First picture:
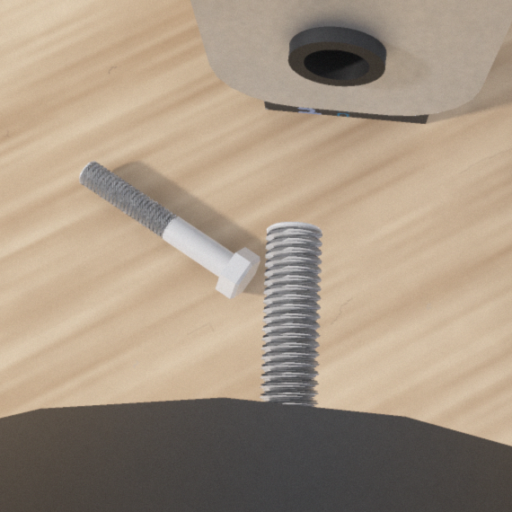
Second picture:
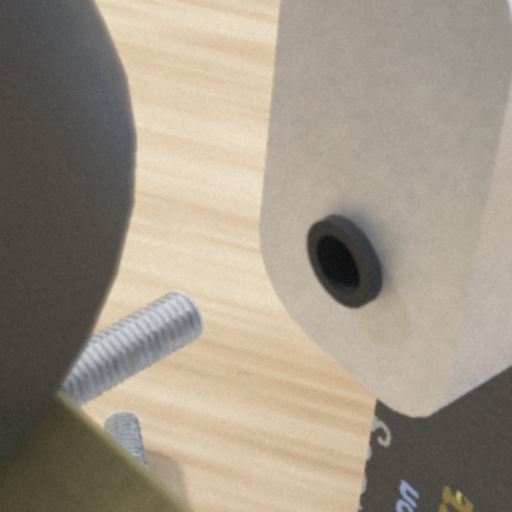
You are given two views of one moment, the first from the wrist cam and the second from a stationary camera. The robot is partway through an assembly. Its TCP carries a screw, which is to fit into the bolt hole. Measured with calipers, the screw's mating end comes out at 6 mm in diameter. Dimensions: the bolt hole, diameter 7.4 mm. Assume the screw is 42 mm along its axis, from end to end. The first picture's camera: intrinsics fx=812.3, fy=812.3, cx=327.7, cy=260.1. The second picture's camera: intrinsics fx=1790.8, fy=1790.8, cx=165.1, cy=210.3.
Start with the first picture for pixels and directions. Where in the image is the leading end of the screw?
(294,229)

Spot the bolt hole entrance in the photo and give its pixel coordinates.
(336,65)

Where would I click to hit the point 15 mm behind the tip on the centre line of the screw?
(289,374)

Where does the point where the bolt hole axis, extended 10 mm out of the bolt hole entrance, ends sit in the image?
(328,150)

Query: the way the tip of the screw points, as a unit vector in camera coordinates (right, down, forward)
[0.02, -0.97, 0.26]

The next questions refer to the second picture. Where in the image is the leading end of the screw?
(186,313)

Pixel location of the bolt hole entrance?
(337,264)

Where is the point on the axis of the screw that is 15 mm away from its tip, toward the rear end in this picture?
(78,375)

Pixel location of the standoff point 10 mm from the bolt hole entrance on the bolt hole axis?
(269,301)

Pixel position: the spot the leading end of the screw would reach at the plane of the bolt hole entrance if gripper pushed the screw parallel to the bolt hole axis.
(323,241)

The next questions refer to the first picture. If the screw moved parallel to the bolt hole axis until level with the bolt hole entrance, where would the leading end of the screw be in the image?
(312,56)

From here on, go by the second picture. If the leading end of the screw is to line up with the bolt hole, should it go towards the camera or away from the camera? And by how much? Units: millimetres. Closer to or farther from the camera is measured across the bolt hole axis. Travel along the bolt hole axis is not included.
towards, 0.3 mm

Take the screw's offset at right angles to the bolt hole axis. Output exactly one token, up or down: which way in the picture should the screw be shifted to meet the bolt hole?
down

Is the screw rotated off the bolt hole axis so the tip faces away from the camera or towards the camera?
away
